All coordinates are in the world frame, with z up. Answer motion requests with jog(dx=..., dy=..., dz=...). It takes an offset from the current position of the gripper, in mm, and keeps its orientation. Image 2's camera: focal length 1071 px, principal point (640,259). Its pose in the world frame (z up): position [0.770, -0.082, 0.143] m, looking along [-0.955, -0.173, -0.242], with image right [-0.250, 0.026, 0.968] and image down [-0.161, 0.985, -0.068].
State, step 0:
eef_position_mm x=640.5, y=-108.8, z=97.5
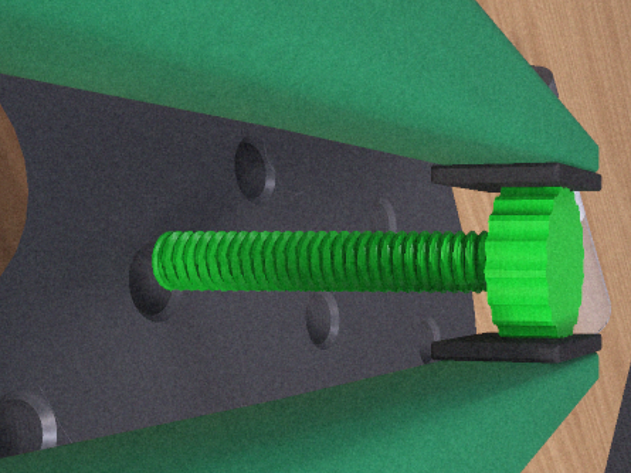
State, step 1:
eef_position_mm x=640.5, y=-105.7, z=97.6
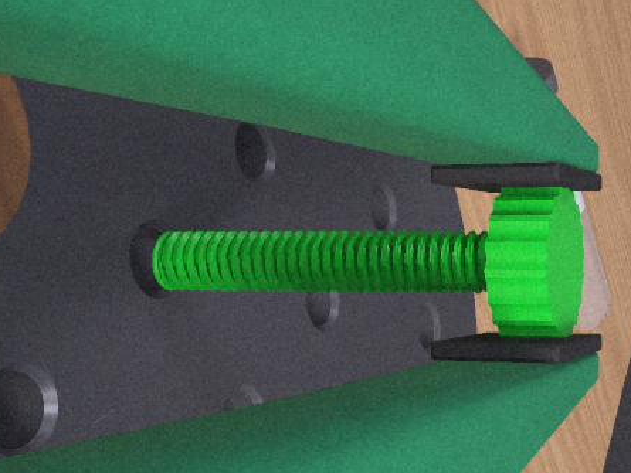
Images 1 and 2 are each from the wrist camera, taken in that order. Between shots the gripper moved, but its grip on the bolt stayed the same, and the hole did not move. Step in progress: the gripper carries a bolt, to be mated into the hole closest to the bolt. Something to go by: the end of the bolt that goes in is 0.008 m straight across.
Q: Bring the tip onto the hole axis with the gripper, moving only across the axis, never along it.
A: jog(dx=-1.1, dy=-0.5, dz=0.0)
